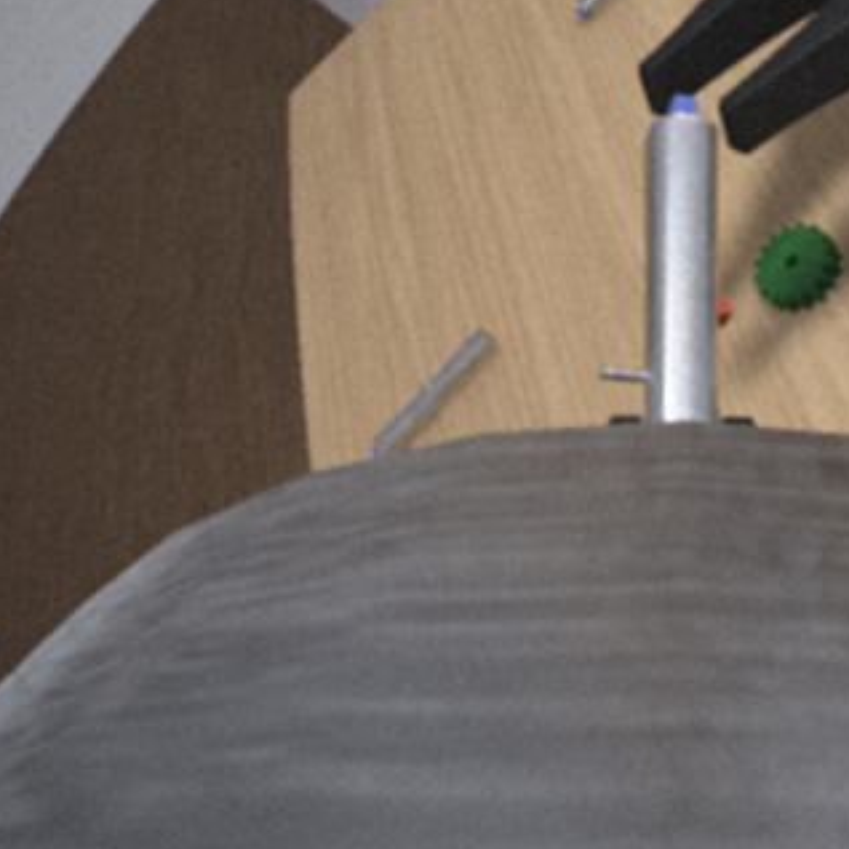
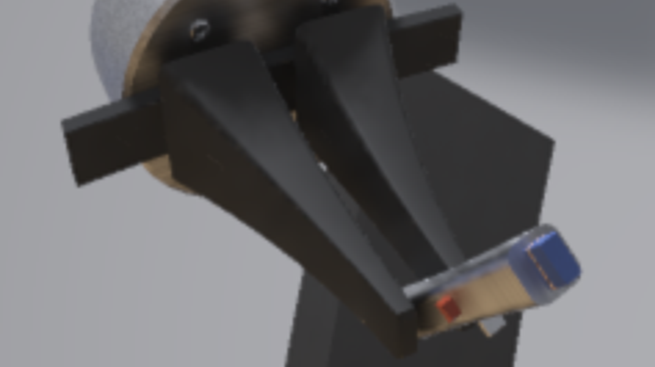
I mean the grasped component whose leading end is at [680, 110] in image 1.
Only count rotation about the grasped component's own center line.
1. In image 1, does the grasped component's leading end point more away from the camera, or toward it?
away
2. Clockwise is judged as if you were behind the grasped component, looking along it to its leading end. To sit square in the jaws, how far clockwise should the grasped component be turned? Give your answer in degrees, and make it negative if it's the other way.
-14
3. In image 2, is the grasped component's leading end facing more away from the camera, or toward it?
toward
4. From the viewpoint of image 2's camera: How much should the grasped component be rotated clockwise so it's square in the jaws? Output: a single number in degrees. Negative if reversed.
14
